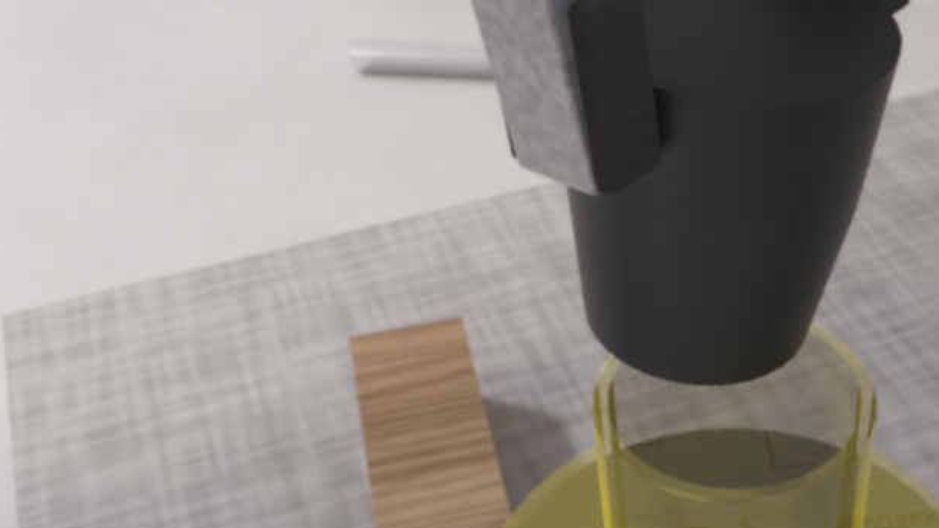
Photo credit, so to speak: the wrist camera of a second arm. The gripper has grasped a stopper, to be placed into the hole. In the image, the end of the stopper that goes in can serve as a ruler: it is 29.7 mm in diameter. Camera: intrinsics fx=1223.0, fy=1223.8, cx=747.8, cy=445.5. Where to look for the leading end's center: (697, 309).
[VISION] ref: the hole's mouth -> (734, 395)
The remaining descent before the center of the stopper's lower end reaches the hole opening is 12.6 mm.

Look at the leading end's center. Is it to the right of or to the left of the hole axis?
Left
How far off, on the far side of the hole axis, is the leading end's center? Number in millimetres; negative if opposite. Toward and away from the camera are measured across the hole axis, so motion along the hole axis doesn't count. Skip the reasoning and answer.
0.4
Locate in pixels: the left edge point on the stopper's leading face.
(584, 300)
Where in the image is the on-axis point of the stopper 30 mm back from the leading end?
(727, 59)
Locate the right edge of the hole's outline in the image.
(860, 394)
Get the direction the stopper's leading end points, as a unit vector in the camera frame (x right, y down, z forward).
[-0.12, 0.70, 0.70]
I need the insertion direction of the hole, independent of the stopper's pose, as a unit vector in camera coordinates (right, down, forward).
[-0.01, 0.70, 0.72]
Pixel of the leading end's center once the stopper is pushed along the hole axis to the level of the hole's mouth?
(699, 393)
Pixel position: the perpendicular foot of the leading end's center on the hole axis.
(735, 312)
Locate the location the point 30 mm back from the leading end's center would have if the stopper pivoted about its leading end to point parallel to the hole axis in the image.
(692, 59)
